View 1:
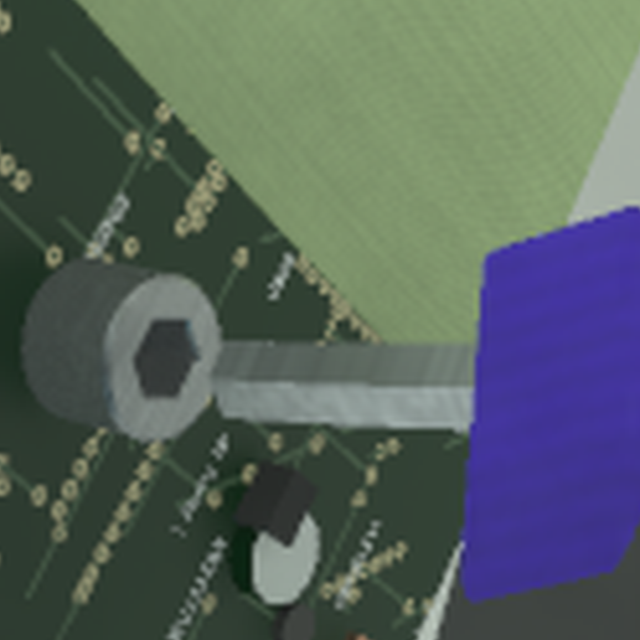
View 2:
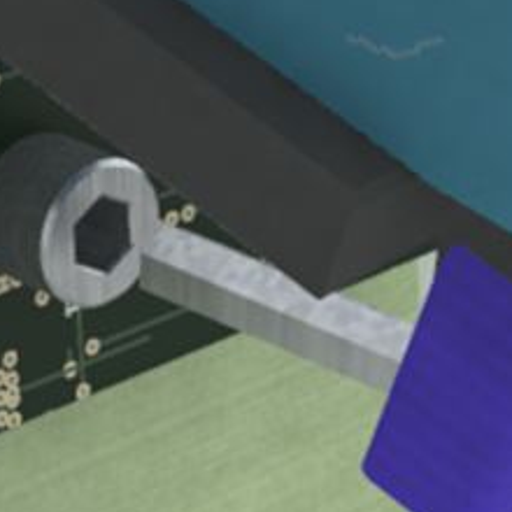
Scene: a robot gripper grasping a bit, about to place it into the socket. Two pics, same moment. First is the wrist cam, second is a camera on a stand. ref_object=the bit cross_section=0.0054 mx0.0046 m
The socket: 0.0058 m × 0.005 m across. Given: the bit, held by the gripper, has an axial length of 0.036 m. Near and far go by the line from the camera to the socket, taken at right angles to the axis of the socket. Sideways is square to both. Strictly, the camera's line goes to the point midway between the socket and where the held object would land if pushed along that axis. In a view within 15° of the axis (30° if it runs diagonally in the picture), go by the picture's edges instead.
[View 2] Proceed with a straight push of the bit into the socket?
No. Swing the bit's tail end 10° towards the camera, pivoting on its tip. Then push it straight in.
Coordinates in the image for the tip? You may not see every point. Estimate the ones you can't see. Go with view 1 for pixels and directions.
[235, 379]
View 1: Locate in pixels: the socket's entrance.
[167, 360]
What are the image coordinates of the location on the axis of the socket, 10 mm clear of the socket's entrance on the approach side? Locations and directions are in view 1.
[291, 390]
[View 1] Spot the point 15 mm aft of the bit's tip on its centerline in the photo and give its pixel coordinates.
[430, 385]
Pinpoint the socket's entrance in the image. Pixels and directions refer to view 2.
[104, 235]
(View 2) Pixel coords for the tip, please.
[159, 257]
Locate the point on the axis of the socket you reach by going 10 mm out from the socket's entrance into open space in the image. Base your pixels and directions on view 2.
[202, 276]
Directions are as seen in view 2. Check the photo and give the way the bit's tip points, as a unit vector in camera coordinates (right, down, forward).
[-0.80, -0.34, 0.49]
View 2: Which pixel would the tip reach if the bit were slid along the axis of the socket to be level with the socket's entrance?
[103, 233]
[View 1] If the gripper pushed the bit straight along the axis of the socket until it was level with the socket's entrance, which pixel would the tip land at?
[166, 362]
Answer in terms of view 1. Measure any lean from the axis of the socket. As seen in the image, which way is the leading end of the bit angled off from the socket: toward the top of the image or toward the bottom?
bottom
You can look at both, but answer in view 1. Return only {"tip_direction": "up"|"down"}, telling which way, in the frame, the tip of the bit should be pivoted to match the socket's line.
{"tip_direction": "up"}
